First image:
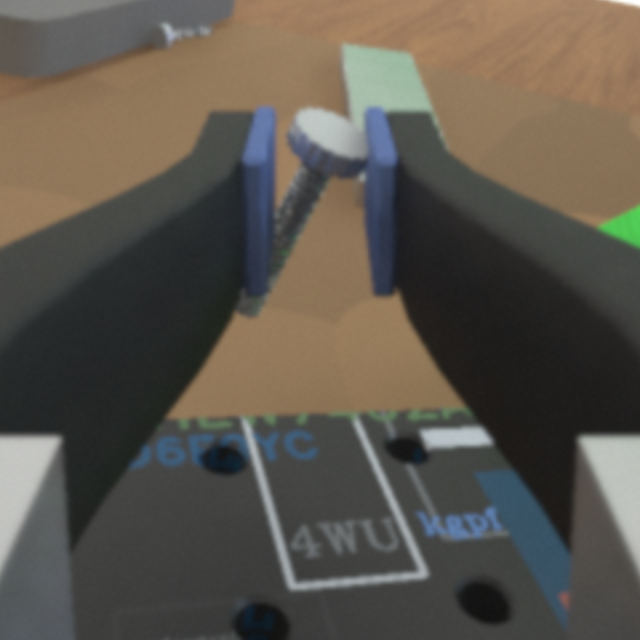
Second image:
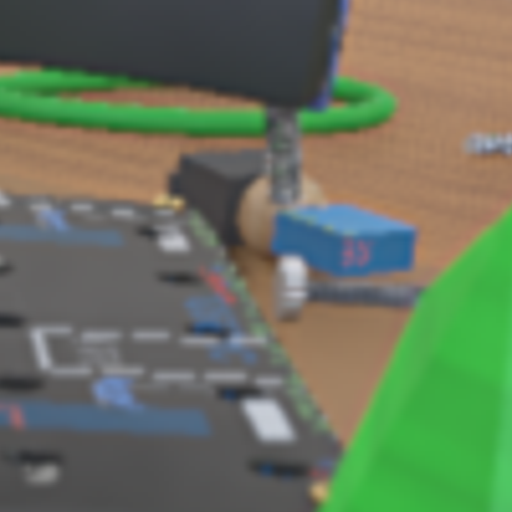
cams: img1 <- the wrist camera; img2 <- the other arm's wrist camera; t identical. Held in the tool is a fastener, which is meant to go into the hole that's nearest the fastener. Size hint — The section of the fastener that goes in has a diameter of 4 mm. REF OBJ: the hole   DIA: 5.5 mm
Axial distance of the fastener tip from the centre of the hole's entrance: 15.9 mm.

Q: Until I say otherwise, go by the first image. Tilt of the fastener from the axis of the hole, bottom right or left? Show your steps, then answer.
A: Bottom at (245, 307)
20 mm back along its center line: (312, 177)
If it were straight, that would be at (266, 155)
The difference has a component of 47.8 px right
At about 8.71 px/mm, that's 47.8 / 8.71 = 5.5 mm
Its back end leans asin(5.5 / 20) = 16° that way, so its bottom points left
Final answer: Left

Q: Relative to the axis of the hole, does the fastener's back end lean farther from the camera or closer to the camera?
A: Closer

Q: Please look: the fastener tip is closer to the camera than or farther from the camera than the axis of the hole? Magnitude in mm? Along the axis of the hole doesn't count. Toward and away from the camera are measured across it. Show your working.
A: The first image: bottom at (245, 307), hole at (223, 456)
The second image: bottom at (286, 198), hole at (207, 330)
Let g be the gap along the axis, d the offset away from the first image's camera, and s the offset to the right in the first image
s ≈ 0.0 mm
In the first image it looks 17.0 mm out along the axis: 0.78 g + 0.62 d = 17.0
In the second image it looks 7.3 mm across the axis (right is positive): 1.0 d - 0.08 s = 7.3
Solving: g = 16.0 mm, d = 7.3 mm
Final answer: Farther, 7.3 mm
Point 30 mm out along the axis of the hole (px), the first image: (255, 228)
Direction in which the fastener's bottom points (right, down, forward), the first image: [-0.41, 0.83, 0.38]
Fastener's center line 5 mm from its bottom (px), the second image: (284, 157)
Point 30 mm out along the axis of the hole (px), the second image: (233, 62)
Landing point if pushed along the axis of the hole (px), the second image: (271, 338)
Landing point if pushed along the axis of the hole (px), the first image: (229, 418)
